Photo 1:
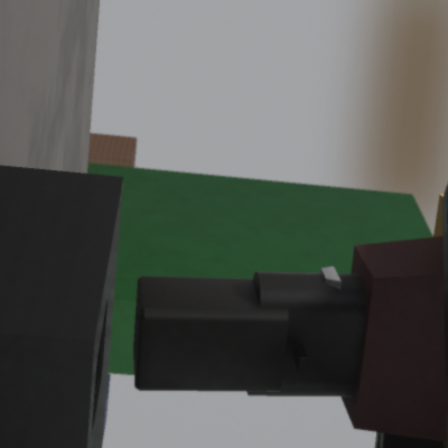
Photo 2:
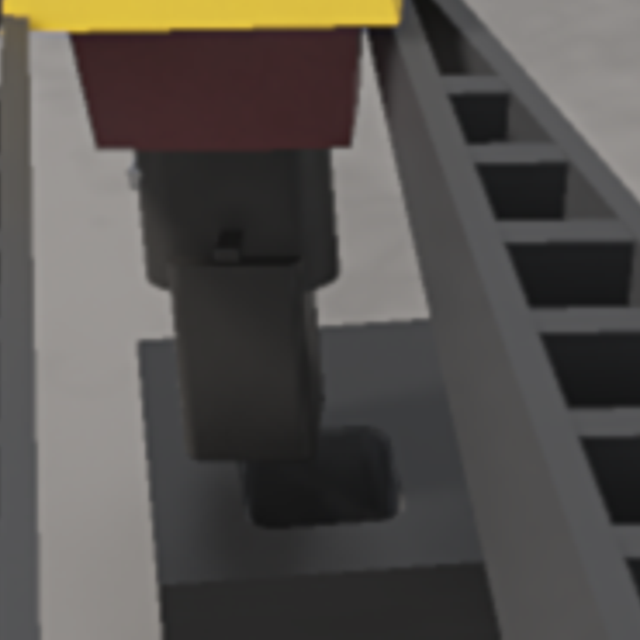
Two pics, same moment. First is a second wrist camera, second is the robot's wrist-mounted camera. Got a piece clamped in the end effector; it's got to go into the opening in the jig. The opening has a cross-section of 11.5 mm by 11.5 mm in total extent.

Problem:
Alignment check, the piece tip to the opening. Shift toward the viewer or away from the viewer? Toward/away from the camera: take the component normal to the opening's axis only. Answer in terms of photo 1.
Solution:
away
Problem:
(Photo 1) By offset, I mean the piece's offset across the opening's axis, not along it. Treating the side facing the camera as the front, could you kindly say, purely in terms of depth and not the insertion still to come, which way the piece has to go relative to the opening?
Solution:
Toward the back
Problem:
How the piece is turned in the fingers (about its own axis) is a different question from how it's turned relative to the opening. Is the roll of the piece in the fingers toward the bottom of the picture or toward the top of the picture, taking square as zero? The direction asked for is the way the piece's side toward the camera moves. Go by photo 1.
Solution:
up
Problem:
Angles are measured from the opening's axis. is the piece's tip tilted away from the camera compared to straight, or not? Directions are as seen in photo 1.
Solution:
no
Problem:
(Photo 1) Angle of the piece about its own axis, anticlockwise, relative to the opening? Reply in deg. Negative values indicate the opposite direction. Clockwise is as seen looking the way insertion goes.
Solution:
-11
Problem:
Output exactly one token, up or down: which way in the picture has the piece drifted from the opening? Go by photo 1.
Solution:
up
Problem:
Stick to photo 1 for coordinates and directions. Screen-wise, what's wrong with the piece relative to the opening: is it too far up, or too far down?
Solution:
It's too far up on the screen.
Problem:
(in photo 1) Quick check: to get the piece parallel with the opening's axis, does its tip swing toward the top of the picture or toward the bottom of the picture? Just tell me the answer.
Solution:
up
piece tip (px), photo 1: (136, 331)
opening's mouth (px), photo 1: (99, 367)
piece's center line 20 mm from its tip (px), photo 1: (308, 334)
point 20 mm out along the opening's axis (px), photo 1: (272, 381)
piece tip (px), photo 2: (256, 429)
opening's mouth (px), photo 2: (318, 475)
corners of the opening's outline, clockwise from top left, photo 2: (238, 437), (381, 426), (403, 516), (251, 528)
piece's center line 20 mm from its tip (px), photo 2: (235, 192)
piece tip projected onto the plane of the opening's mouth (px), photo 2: (258, 470)
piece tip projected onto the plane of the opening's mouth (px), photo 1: (103, 329)
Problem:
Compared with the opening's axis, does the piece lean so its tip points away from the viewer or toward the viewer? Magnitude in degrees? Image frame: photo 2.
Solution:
5° toward
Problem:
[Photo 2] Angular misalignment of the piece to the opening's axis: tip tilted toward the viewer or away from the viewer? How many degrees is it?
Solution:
5° toward
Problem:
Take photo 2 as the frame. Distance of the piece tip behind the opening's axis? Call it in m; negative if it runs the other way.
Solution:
+0.001
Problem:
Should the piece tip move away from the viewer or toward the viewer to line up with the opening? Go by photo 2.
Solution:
toward
